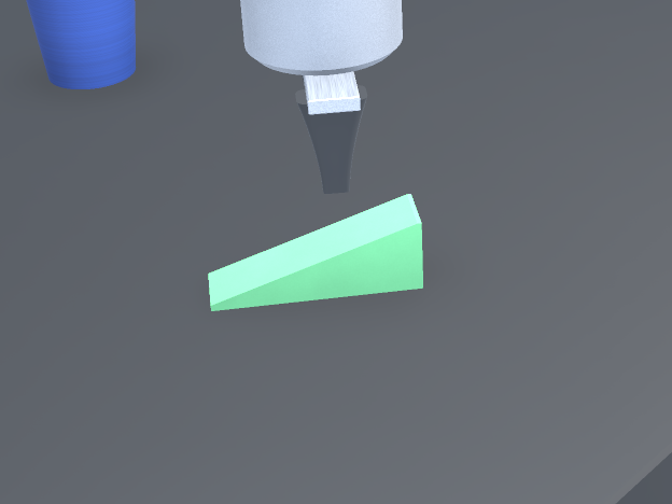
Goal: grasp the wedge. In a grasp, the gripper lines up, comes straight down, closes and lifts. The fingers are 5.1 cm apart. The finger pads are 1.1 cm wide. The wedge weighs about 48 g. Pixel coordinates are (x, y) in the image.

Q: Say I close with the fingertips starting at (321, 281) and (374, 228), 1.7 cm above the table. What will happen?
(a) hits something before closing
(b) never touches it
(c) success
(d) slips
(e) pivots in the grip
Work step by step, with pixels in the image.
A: Way in: a finger hits the wedge at (385, 203).
Answer: a
